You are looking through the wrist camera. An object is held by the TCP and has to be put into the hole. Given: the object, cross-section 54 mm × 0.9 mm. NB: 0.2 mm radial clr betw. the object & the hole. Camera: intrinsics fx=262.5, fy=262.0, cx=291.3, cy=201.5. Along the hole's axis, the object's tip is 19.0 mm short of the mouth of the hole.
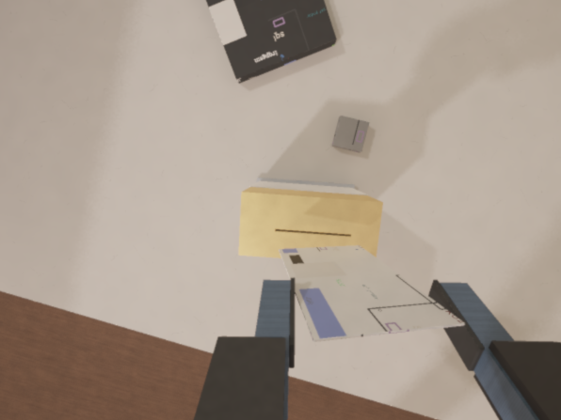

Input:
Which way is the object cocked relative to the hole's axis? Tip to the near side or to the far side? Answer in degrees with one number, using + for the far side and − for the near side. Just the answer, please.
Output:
-4
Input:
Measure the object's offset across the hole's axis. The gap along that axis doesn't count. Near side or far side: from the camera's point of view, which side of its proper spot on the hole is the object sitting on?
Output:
Far side
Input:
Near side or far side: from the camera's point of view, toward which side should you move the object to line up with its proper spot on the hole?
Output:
Near side
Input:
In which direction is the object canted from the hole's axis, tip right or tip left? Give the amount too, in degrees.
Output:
10° left
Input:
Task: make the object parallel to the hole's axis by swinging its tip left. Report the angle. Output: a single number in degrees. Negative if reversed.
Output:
-10
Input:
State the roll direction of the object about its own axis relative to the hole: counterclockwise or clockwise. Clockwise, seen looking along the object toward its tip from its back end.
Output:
counterclockwise
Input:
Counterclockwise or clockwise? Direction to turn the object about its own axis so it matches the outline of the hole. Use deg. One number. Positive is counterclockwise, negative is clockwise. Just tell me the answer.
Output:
-3
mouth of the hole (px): (313, 232)
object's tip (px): (320, 247)
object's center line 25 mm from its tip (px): (332, 262)
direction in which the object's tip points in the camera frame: [-0.18, -0.15, 0.97]
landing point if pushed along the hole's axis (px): (317, 239)
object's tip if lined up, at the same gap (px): (315, 240)
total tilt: 10°
